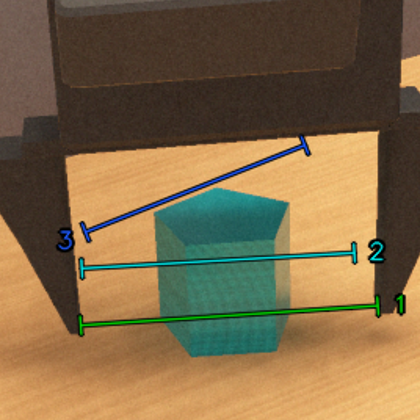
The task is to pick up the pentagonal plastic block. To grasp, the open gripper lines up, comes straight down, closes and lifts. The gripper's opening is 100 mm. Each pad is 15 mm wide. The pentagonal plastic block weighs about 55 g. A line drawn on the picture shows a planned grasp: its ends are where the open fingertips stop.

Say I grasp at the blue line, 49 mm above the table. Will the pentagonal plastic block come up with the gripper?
No
